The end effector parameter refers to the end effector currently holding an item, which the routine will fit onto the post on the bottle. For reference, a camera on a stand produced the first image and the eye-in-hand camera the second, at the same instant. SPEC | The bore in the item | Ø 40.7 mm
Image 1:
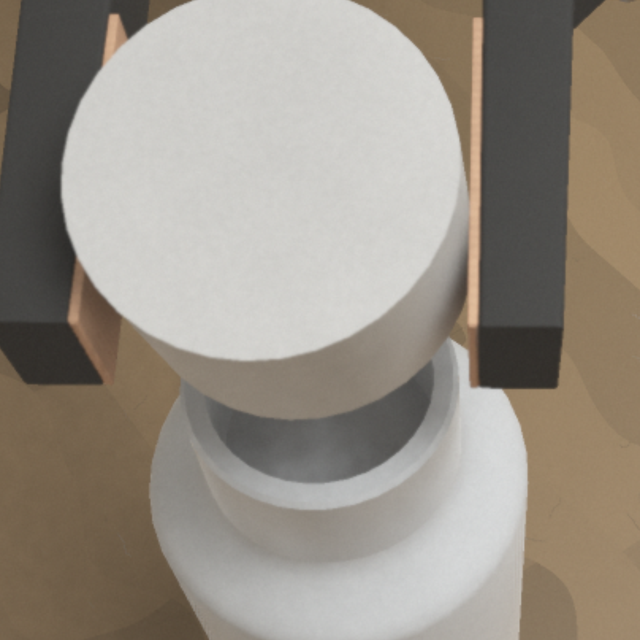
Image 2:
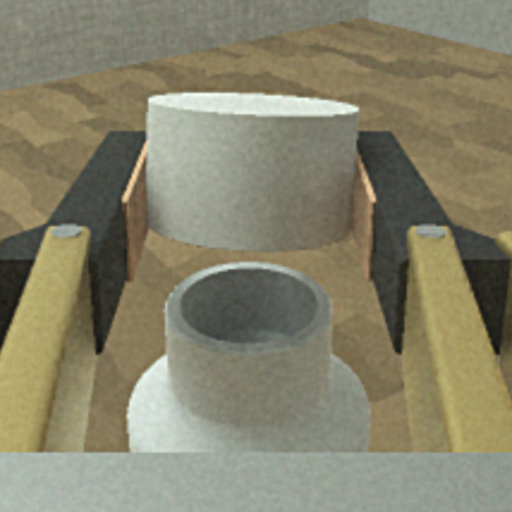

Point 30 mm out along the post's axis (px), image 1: [292, 257]
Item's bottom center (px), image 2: [248, 223]
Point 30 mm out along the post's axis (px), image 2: [248, 184]
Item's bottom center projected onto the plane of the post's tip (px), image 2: [248, 315]
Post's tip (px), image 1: [319, 379]
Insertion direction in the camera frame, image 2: [0.00, 0.91, 0.41]
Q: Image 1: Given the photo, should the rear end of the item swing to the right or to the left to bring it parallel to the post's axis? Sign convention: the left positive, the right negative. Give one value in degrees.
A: -5.9
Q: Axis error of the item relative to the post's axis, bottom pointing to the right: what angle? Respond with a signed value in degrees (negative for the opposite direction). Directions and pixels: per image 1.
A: 5.9
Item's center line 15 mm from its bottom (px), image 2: [251, 154]
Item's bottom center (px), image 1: [302, 252]
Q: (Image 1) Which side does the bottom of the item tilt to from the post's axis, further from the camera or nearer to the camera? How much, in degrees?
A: 12.4 deg further
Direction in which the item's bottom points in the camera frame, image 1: [0.04, 0.22, 0.97]
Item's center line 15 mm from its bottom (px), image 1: [279, 205]
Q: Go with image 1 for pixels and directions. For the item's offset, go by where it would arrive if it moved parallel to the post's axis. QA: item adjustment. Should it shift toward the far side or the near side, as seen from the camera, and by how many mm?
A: Near side, 5.1 mm
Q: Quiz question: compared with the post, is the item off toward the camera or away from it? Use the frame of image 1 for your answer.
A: Away from it
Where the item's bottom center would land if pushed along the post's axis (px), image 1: [321, 346]
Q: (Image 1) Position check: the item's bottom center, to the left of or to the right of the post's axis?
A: Right
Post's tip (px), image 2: [248, 302]
